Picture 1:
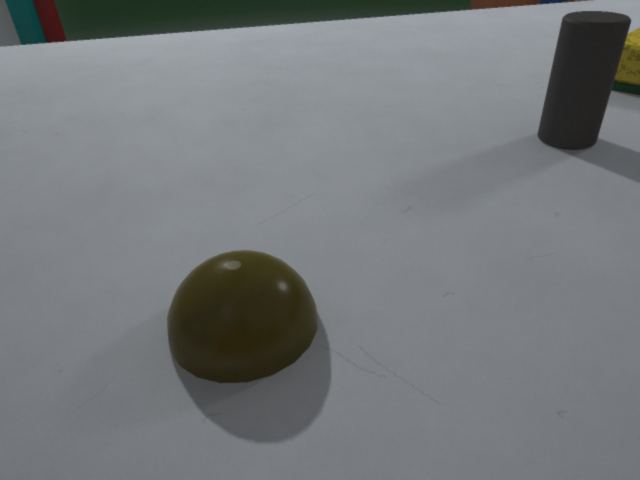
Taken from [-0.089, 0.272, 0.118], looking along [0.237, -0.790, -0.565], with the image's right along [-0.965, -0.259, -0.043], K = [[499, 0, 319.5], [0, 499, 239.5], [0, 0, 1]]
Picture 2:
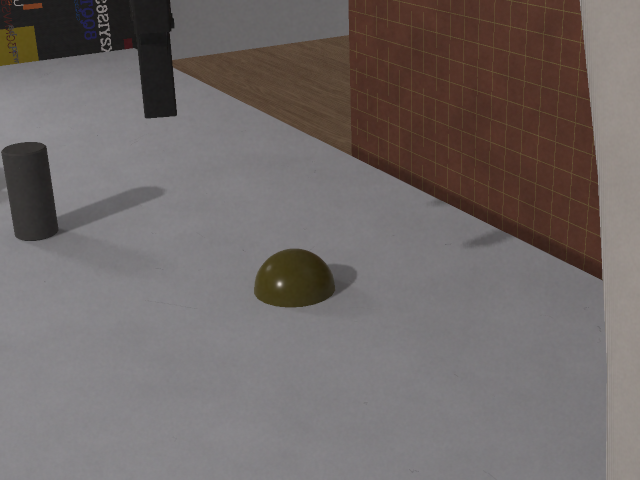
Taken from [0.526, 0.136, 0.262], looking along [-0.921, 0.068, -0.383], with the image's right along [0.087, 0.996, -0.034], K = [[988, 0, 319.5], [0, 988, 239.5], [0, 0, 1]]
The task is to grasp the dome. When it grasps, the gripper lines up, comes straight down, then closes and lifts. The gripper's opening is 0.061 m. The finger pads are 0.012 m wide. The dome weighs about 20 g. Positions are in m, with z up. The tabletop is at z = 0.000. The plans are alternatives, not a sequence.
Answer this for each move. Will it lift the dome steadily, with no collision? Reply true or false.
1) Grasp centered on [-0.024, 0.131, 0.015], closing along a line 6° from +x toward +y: false
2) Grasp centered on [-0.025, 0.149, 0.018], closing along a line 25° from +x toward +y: false
